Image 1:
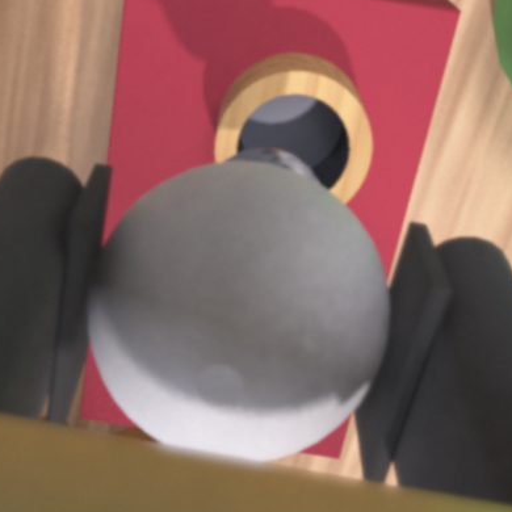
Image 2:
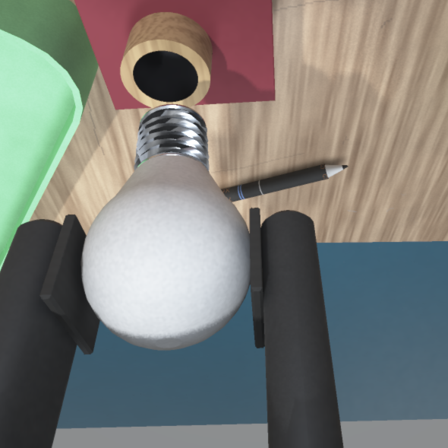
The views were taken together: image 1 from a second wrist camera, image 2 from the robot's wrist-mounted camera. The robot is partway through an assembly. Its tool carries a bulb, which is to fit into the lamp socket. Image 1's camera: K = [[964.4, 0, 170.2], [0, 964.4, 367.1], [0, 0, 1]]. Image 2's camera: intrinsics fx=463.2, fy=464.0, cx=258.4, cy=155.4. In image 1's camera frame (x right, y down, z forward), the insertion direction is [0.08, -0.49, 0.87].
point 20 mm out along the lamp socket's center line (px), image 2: (157, 127)
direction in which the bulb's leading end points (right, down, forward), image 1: [0.16, -0.47, 0.87]
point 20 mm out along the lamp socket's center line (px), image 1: (297, 192)
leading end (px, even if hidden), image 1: (263, 203)

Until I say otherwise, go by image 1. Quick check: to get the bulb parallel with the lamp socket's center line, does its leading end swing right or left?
left
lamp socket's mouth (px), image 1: (292, 151)
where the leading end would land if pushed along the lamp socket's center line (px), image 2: (181, 72)

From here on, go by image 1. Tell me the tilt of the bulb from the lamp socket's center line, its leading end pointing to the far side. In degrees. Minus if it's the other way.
1.3

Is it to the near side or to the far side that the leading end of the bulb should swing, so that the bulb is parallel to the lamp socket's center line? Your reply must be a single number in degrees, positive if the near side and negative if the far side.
1.3
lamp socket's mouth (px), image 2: (165, 77)
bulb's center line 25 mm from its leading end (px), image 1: (247, 271)
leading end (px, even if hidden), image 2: (173, 127)
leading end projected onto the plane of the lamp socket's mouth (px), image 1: (262, 156)

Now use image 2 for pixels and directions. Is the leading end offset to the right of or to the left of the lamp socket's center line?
right

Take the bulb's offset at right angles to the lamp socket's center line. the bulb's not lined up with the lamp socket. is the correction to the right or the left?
to the left
